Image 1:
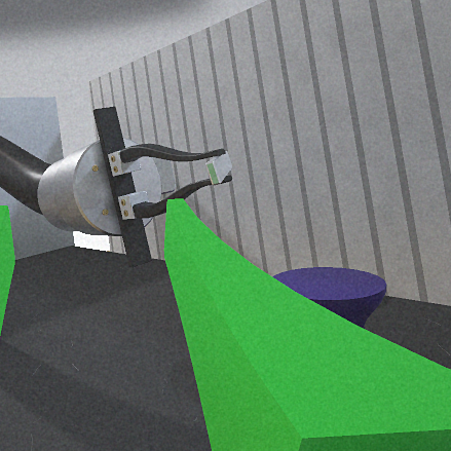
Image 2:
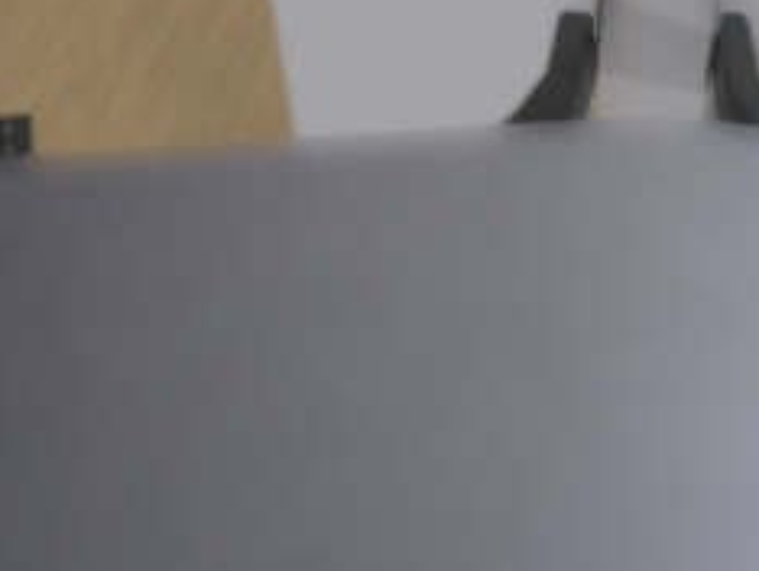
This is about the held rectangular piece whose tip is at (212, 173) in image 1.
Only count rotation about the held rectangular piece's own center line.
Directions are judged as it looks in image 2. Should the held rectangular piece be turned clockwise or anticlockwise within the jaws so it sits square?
anticlockwise
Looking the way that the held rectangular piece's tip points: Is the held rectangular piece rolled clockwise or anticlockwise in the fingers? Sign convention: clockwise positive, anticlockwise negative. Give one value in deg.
4
